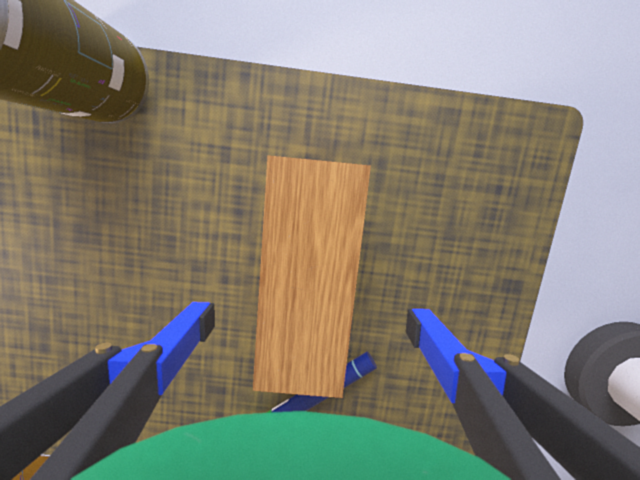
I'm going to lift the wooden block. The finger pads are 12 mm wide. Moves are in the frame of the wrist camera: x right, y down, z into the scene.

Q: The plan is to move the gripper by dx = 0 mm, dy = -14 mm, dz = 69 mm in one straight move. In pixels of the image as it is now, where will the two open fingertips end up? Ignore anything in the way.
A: (246, 271) and (379, 275)

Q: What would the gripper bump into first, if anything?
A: Nothing
